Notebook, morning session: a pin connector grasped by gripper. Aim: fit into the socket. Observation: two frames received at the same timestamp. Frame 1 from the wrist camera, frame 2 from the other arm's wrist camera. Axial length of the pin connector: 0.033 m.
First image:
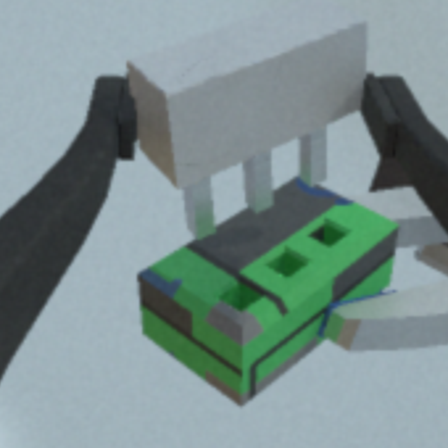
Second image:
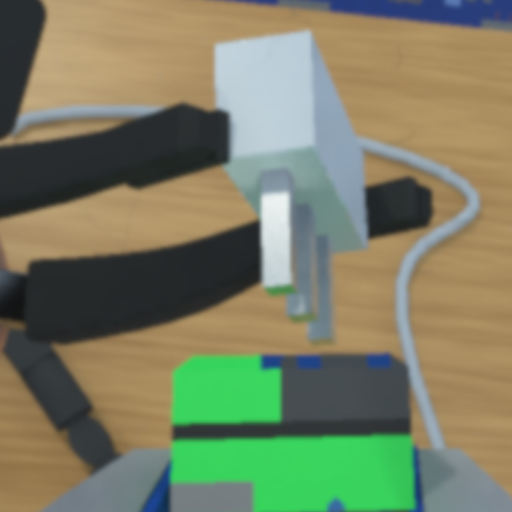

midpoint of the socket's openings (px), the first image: [286, 261]
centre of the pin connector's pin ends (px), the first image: [259, 204]
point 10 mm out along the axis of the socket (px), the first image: [288, 217]
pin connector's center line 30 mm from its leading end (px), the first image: [251, 57]
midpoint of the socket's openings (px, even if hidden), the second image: [252, 388]
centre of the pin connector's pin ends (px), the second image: [302, 318]
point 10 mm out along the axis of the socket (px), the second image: [252, 315]
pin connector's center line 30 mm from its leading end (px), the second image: [297, 123]
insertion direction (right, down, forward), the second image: [0.03, 0.96, -0.26]
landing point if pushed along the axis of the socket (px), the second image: [303, 387]
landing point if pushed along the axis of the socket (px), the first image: [258, 245]

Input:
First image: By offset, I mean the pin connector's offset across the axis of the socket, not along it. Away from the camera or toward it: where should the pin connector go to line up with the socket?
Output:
Toward it

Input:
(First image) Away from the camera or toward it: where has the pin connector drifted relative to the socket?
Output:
Away from it

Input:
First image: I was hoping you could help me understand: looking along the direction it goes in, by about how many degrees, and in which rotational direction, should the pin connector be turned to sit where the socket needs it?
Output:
14° counterclockwise

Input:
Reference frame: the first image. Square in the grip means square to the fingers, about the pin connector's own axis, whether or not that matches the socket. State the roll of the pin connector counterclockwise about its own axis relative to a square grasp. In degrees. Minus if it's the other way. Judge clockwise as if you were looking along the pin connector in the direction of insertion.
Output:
30

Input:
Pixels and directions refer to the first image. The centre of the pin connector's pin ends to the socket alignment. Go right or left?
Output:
right

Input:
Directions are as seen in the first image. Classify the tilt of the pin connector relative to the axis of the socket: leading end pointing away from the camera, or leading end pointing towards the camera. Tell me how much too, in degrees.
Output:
away, 5°

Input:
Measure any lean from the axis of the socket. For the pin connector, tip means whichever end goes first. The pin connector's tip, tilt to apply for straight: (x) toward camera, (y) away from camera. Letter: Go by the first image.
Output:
x
